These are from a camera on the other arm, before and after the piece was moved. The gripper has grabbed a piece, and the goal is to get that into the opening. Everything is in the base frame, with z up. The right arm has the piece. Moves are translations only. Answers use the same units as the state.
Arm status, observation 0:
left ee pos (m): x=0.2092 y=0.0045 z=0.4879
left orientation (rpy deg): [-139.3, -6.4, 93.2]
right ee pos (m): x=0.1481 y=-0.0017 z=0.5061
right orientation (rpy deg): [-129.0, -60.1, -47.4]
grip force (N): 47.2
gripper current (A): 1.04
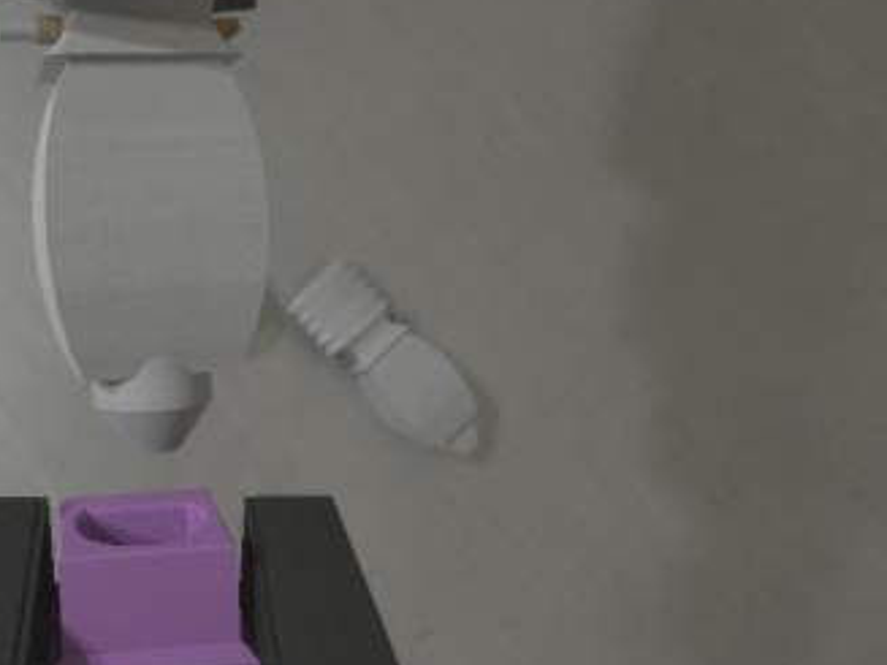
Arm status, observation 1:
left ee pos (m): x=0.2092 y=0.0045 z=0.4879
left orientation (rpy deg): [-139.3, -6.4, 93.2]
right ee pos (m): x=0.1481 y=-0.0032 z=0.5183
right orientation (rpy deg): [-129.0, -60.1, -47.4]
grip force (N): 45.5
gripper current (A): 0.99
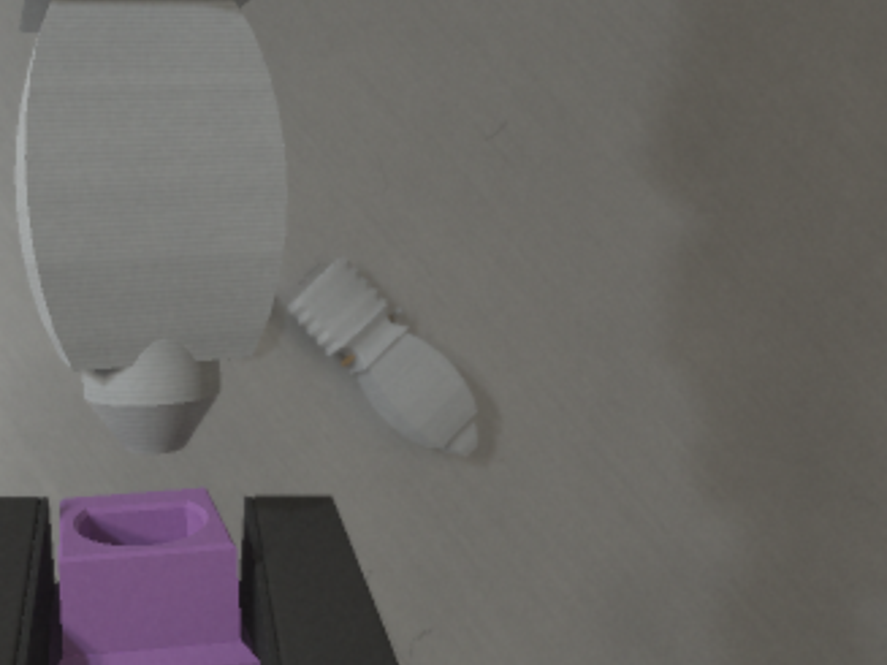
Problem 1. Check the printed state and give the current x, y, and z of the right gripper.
x=0.1481 y=-0.0032 z=0.5183

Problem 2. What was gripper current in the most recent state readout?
0.99 A

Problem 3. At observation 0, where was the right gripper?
x=0.1481 y=-0.0017 z=0.5061
